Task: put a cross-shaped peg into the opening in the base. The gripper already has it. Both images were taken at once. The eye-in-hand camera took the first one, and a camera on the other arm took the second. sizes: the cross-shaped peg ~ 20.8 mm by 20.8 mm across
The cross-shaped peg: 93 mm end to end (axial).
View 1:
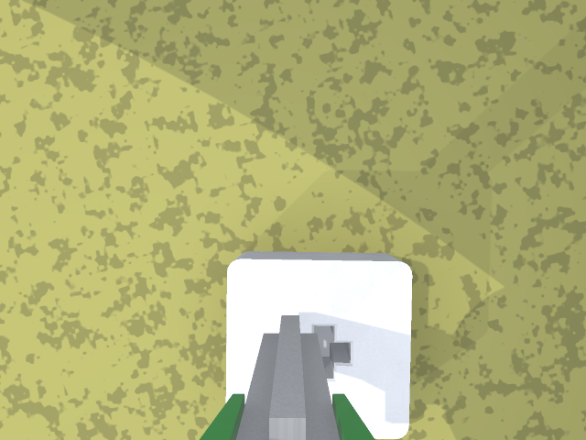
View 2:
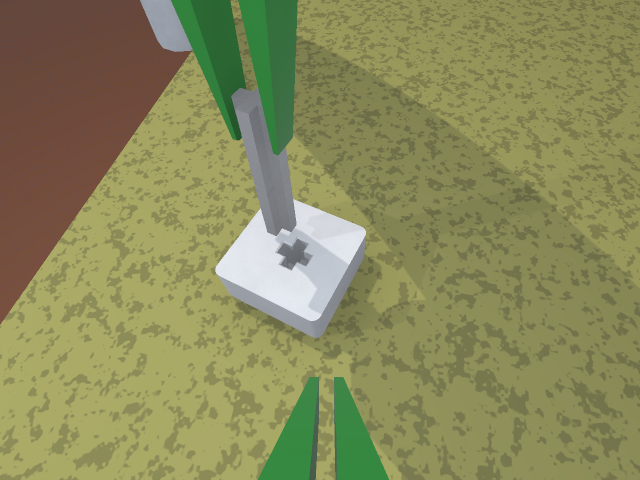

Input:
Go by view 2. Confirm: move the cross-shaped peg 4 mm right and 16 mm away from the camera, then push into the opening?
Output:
No. That move goes the wrong way. Move the cross-shaped peg 4 mm right and 16 mm towards the camera. Then push it straight in.
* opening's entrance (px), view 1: [324, 352]
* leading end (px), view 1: [290, 341]
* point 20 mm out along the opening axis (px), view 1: [326, 369]
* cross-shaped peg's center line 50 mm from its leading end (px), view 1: [289, 389]
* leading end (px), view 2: [280, 222]
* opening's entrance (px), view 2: [294, 253]
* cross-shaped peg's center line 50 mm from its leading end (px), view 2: [269, 167]
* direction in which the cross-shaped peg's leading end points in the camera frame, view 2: [0.01, 0.55, 0.83]
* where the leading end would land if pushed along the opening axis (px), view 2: [283, 235]
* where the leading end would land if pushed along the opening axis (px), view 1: [291, 331]
